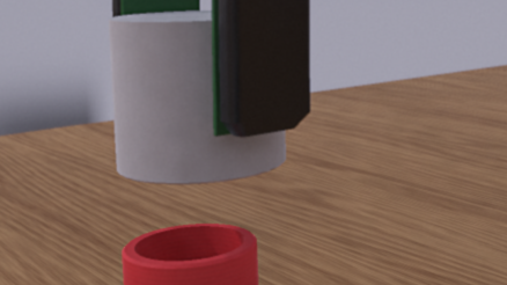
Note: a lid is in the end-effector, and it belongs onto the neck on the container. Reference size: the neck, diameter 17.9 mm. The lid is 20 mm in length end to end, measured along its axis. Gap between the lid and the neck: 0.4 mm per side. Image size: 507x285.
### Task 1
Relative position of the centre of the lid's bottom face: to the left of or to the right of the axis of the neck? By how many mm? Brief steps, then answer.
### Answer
Leading end at x=203, y=163, neck at x=190, y=242
Gap along the axis ≈ 10.8 mm
Pushed straight on, it lands at x=206, y=241
Its miss has a component of 16.5 px to the right
Scale that way ≈ 7.55 px/mm
Offset = 16.5 / 7.55 = 2.2 mm
So: right, 2.2 mm
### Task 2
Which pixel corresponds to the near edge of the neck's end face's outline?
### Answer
x=190, y=264
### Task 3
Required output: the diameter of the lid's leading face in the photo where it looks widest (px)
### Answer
169 px
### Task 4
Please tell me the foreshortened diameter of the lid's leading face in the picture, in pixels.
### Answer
37 px
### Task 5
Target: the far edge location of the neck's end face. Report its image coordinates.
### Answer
x=190, y=223
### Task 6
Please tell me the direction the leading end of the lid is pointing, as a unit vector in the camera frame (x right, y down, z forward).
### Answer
[0.02, 0.99, 0.10]
